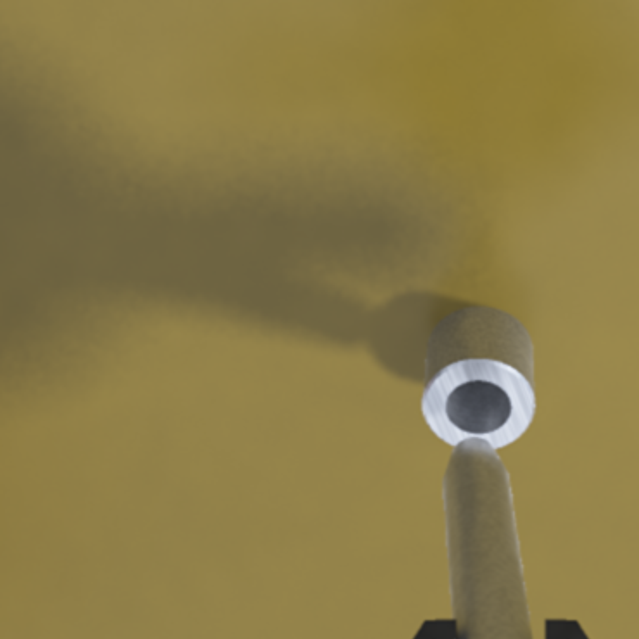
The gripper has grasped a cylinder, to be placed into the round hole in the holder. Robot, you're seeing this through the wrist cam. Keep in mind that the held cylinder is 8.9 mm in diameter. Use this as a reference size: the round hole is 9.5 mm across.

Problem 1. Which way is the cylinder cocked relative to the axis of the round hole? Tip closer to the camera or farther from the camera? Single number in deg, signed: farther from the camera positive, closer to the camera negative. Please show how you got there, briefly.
Tip at x=472, y=454
20 mm back along its center line: x=485, y=568
If it were straight, that would be at x=469, y=570
The difference has a component of 1.8 px closer to the camera
At about 6.35 px/mm, that's 1.8 / 6.35 = 0.3 mm
Its back end leans asin(0.3 / 20) = 1° that way, so its tip points farther from the camera
So: +1
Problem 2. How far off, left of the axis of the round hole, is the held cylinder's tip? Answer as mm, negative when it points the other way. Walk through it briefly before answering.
Tip at x=472, y=454, round hole at x=478, y=407
Gap along the axis ≈ 9.5 mm
Pushed straight in, it lands at x=474, y=408
Its miss has a component of 4.1 px left
Scale that way ≈ 7.0 px/mm
Offset = 4.1 / 7.0 = 0.6 mm
So: +0.6
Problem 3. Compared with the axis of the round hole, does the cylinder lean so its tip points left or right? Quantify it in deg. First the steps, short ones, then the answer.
Tip at x=472, y=454
20 mm back along its center line: x=485, y=568
If it were straight, that would be at x=469, y=570
The difference has a component of 15.9 px right
At about 8.31 px/mm, that's 15.9 / 8.31 = 1.9 mm
Its back end leans asin(1.9 / 20) = 5° that way, so its tip points left
So: 5° left
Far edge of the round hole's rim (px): x=477, y=434
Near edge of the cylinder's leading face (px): x=473, y=437
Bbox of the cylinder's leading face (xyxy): [451, 437, 494, 472]
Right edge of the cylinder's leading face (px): x=494, y=454
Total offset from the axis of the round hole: 0.6 mm
